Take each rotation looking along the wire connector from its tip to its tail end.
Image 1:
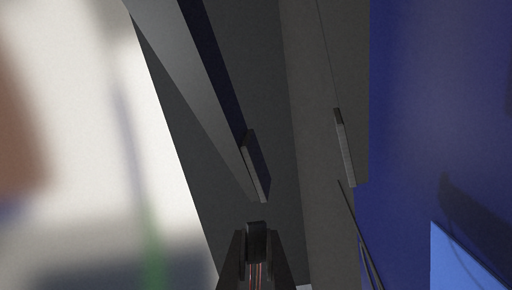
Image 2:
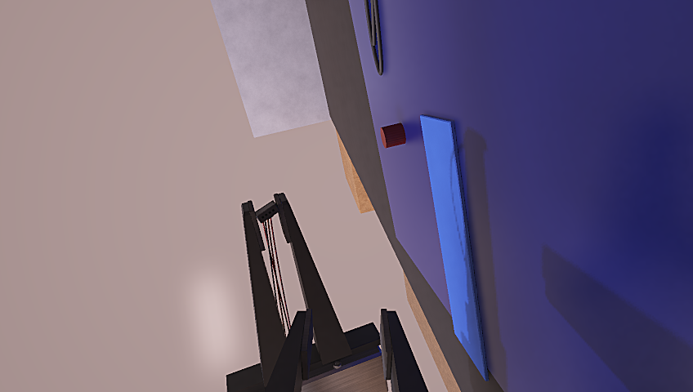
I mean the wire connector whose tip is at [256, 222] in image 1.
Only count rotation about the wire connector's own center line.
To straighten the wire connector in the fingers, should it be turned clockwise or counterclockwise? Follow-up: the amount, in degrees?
clockwise, 18.3°
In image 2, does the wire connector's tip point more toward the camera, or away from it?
toward
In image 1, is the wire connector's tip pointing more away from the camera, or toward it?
toward
